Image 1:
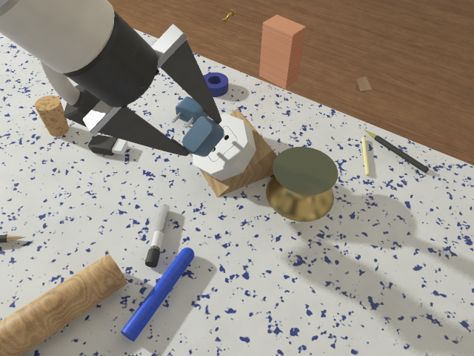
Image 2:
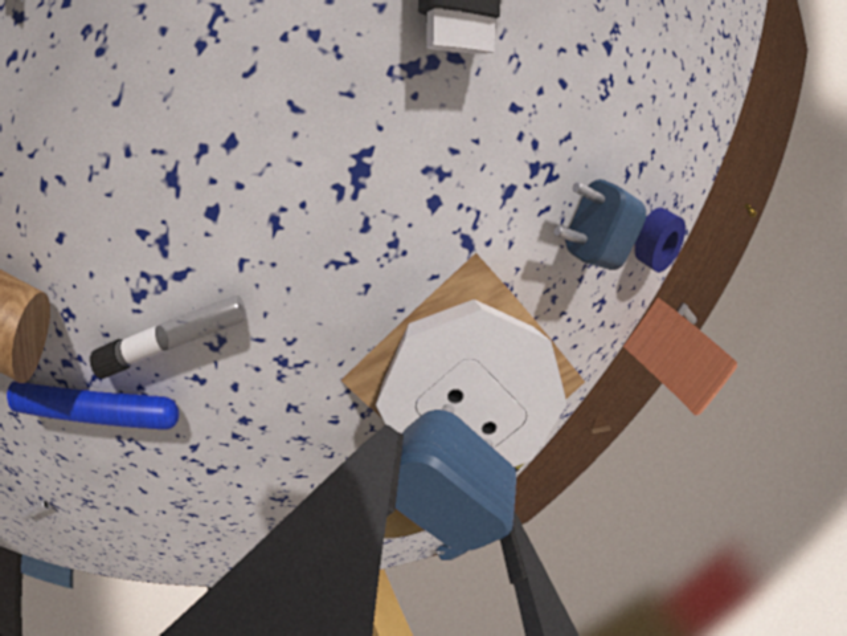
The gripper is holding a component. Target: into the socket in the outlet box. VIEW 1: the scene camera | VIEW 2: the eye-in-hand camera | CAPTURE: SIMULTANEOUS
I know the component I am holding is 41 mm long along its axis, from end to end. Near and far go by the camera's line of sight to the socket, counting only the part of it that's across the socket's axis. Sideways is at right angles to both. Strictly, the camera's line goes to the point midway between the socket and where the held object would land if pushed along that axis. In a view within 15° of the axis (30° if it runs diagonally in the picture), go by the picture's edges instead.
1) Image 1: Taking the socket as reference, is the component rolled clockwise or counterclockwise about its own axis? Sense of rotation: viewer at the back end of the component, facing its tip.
counterclockwise
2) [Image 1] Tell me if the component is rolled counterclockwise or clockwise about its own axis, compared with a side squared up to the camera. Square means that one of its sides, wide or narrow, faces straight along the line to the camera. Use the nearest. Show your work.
Across its tip, its midline runs from [211, 151] to [224, 134]
Square to the camera, that would run from [214, 153] to [221, 132]
So it's rolled about 22° clockwise
Answer: clockwise
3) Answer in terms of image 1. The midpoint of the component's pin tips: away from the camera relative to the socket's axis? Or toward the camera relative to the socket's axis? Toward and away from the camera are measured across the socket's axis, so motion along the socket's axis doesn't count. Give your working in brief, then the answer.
Image 1: tip at [217, 142], socket at [219, 143]
Image 2: tip at [468, 426], socket at [472, 412]
Let g be the gap along the axis, d the offset away from image 1's camera, and s the offset downward in image 1
s ≈ 0.7 mm
In image 1 it looks 2.0 mm out along the axis: 0.66 g + 0.75 d = 2.0
In image 2 it looks 4.1 mm out along the axis: 0.49 g - 0.53 d - 0.69 s = 4.1
Solving: g = 6.3 mm, d = -2.9 mm
Answer: toward
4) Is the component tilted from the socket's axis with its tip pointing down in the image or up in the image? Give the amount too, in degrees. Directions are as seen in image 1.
up, 10°
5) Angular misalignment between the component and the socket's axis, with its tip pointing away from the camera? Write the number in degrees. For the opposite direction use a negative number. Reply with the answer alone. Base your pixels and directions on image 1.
+12
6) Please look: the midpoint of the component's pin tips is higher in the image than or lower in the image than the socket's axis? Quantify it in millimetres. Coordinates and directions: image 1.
lower, 0.7 mm
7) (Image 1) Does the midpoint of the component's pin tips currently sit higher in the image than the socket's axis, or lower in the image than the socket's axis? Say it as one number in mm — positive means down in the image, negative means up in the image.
+0.7
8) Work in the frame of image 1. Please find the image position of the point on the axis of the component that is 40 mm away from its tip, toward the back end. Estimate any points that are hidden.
[197, 135]
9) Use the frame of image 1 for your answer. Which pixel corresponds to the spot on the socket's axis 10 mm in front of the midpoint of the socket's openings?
[215, 139]
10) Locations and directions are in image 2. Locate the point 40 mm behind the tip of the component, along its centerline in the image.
[443, 509]
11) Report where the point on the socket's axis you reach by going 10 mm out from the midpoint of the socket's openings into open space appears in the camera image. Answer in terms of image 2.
[476, 426]
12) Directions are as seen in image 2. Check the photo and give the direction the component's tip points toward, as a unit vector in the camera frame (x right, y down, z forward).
[0.23, -0.25, 0.94]
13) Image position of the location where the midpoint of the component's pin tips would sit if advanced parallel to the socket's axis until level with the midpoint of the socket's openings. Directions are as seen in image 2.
[466, 417]
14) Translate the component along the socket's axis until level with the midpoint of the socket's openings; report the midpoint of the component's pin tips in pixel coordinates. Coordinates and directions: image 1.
[220, 145]
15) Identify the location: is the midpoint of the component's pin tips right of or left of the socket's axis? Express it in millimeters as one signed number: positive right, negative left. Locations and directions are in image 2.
-2.7
